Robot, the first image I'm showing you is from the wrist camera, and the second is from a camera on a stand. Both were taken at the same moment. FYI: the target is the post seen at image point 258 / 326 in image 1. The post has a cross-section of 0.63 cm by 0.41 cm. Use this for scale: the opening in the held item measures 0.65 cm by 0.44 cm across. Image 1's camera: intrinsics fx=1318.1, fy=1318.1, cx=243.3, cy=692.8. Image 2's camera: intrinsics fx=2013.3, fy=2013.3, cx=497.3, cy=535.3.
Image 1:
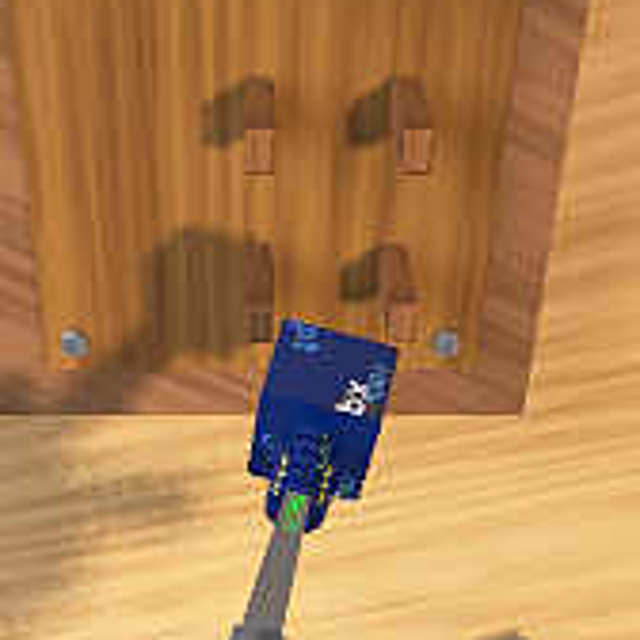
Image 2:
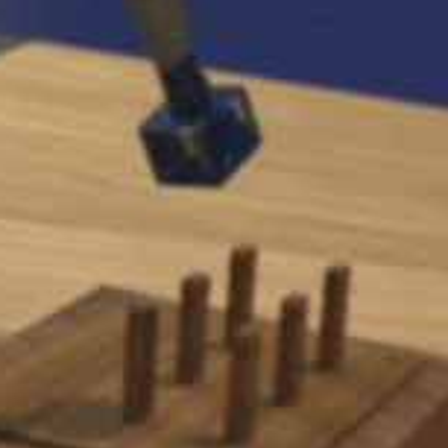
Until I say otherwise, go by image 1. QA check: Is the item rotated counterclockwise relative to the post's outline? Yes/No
No
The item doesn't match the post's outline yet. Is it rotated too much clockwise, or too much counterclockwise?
It's rotated too much clockwise.
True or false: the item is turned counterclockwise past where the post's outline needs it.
False
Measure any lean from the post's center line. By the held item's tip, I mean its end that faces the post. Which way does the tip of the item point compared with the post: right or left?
Right
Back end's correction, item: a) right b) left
a
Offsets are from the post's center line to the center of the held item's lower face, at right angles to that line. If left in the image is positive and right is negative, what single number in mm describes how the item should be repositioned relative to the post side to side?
+10 mm
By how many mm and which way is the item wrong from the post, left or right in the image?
10 mm right
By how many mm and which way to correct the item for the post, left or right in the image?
10 mm left
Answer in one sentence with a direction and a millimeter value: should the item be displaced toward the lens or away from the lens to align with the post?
It should be displaced 6 mm away from the lens.
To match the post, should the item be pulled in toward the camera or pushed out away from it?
Pushed out
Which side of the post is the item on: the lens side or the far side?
the lens side
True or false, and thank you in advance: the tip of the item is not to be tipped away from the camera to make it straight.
False
